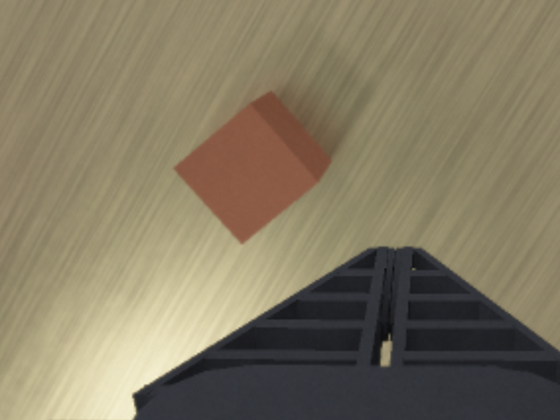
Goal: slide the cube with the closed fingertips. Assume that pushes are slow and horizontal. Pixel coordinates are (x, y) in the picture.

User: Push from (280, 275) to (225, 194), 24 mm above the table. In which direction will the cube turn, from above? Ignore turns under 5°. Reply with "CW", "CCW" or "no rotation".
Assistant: CW
